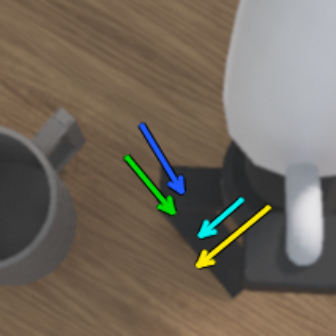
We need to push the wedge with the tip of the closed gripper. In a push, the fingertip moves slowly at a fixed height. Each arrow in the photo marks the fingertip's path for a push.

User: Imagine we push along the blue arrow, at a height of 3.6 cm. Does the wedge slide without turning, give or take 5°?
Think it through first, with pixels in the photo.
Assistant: The push goes from [142, 125] to [181, 191].
In the photo, it goes mostly down.
The center of mass is at [200, 226]. Projected to the push's height, it's at [199, 221].
The push's line passes through the center of mass.
Pushing down, through the center of mass, slides it with almost no turn.
Answer: Yes.
